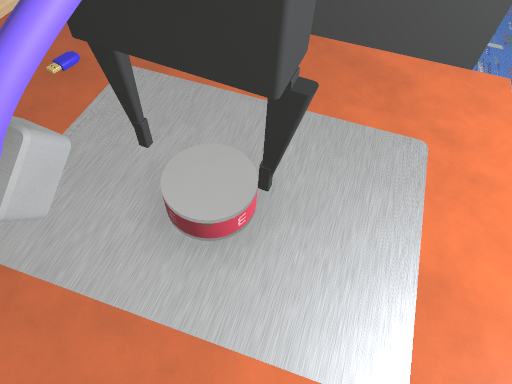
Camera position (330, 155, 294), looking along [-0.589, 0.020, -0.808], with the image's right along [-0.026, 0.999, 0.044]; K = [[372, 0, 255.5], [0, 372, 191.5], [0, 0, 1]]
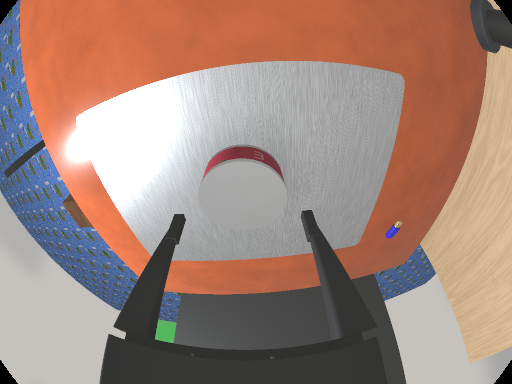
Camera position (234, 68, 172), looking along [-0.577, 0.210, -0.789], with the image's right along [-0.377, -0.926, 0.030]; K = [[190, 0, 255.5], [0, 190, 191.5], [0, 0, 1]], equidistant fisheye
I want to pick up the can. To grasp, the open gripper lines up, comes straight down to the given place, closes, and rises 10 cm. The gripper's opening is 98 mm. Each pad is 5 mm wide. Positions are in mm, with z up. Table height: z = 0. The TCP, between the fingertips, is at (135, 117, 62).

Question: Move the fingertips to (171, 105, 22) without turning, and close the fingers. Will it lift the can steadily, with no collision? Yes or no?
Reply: No

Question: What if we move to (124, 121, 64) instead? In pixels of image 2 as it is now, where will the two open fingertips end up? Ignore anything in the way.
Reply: (188, 228) and (299, 225)

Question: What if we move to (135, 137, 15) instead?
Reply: (181, 190) and (273, 187)

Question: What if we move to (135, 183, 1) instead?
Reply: (157, 195) and (233, 193)

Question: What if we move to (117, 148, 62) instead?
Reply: (171, 236) and (272, 236)
